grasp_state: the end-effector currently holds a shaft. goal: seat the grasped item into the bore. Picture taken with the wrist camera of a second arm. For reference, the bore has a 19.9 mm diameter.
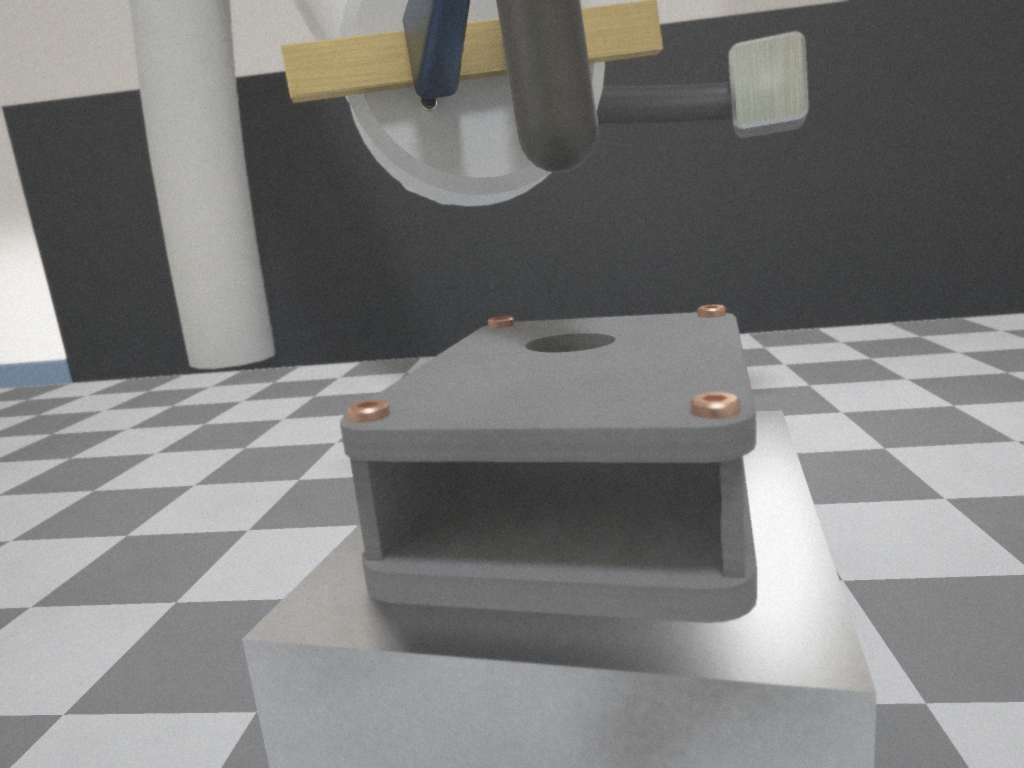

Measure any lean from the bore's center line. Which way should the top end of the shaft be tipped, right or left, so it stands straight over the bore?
It should be tipped right.

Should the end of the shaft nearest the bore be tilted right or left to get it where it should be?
left

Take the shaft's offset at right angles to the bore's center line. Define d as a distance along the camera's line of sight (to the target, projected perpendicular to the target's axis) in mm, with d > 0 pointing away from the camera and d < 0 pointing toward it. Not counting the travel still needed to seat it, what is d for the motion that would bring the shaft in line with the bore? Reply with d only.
9

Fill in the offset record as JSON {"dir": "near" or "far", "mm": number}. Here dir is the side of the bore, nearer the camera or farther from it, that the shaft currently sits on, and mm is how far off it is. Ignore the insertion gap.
{"dir": "near", "mm": 9}

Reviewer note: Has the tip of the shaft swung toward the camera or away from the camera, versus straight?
The tip has swung 6° toward the camera.

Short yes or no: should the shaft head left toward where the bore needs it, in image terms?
Yes

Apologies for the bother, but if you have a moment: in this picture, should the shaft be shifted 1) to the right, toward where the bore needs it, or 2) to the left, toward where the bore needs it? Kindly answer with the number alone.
2

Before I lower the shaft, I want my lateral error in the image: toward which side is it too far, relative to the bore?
The right.
